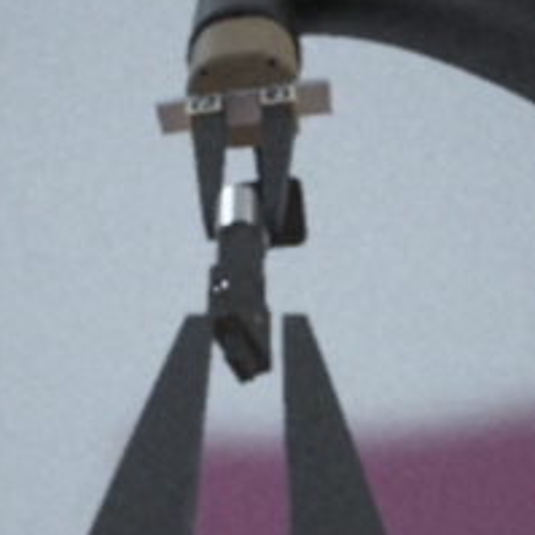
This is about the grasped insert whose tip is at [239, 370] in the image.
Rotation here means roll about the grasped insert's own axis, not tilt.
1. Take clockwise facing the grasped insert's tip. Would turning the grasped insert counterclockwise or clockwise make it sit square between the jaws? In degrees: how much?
15.9° clockwise
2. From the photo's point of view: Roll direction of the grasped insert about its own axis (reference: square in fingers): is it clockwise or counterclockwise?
Counterclockwise
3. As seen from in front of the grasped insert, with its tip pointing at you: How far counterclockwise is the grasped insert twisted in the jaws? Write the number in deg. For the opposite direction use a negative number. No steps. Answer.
15.9
